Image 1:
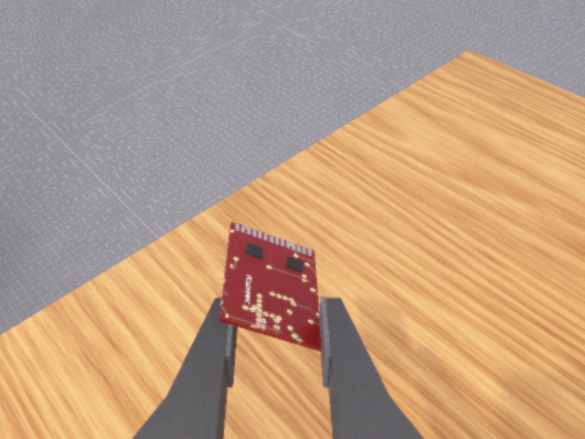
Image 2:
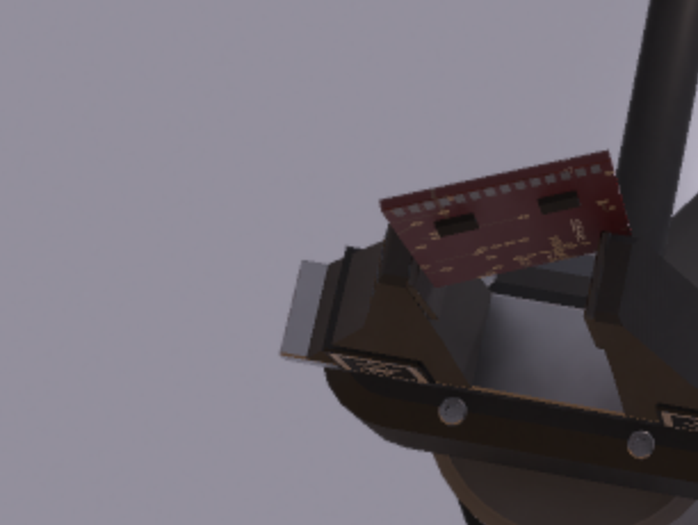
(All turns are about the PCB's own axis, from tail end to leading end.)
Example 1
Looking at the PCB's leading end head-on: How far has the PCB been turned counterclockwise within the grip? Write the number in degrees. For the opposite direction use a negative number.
23
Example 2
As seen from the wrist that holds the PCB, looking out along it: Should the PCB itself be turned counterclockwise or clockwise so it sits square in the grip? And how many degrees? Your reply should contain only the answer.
Counterclockwise, 23°
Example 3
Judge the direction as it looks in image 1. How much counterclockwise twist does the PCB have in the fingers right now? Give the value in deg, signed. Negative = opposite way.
-23
